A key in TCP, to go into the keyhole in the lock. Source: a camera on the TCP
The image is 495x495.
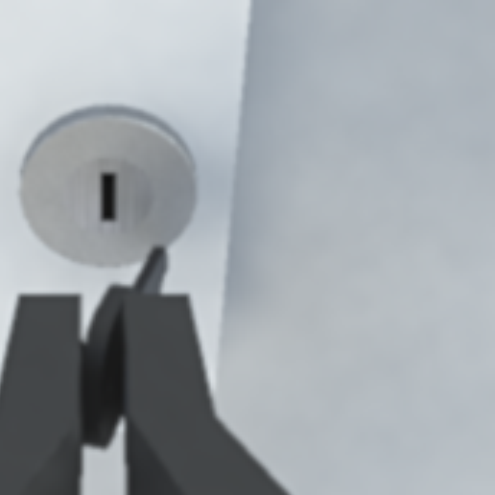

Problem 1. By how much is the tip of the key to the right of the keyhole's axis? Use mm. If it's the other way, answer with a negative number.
9

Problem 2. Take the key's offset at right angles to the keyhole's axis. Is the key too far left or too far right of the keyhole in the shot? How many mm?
Right, 9 mm

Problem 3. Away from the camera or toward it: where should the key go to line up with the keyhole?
Toward it

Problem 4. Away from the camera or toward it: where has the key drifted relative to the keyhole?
Away from it

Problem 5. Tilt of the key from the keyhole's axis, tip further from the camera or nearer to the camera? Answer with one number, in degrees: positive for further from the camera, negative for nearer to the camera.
11

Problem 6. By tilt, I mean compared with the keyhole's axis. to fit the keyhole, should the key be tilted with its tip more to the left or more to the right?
left

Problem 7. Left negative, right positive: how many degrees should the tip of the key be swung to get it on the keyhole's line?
-15°

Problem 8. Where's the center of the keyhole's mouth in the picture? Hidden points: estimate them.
(108, 197)

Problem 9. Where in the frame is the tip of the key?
(162, 262)

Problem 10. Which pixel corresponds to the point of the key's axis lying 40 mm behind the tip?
(99, 386)

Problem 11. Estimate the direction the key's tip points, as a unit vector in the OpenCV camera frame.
[0.26, -0.49, 0.83]

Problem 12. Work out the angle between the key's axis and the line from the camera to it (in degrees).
29°

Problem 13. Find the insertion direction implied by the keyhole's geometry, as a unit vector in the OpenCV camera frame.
[0.00, -0.65, 0.76]

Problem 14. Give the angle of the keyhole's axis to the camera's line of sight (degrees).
33°

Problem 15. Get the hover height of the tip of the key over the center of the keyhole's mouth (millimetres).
3 mm

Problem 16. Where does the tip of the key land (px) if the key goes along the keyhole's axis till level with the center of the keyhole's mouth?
(161, 252)
